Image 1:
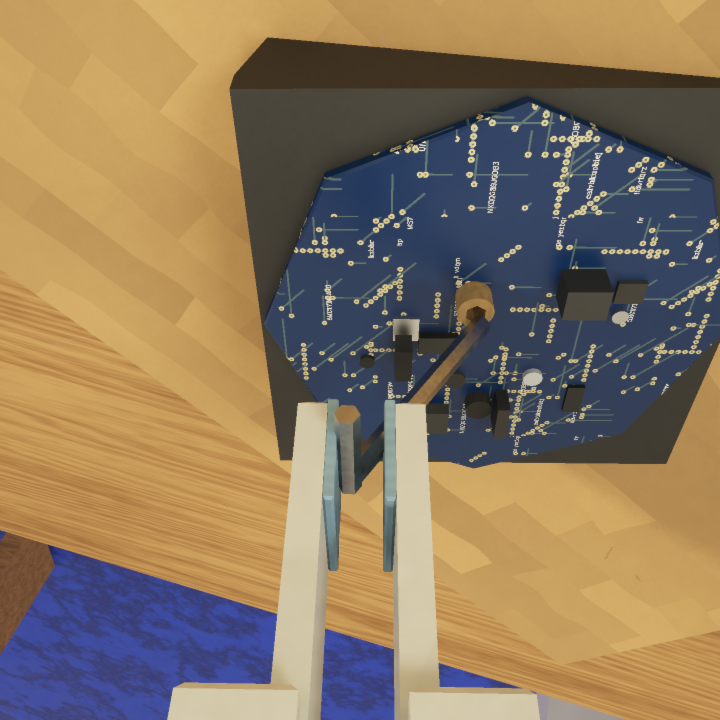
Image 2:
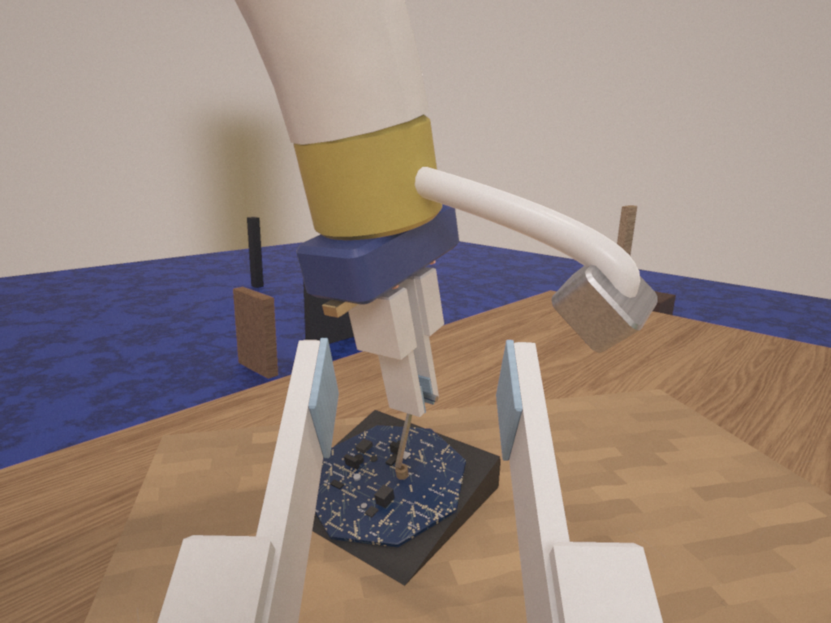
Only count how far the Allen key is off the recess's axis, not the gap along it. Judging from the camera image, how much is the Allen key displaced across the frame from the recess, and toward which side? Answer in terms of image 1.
1.1 mm toward the right

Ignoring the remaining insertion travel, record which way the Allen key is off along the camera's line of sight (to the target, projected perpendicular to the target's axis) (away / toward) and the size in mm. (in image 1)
Away, 1.7 mm

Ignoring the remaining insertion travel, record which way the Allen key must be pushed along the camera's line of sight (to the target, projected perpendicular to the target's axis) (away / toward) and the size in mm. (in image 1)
Toward, 1.7 mm

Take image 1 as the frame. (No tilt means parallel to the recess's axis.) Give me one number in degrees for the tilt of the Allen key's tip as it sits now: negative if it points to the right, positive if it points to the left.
-33°

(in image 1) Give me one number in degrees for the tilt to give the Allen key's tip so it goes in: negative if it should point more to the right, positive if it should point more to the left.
+33°

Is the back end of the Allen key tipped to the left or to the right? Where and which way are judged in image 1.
left
